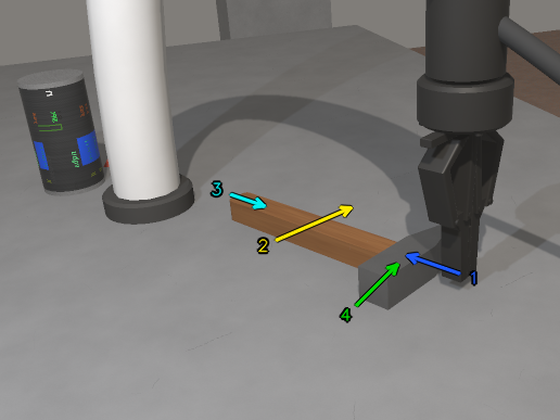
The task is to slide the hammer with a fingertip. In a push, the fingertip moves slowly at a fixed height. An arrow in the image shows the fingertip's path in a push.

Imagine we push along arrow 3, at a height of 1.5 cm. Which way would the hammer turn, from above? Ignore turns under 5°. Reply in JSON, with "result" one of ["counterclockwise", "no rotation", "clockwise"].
{"result": "no rotation"}
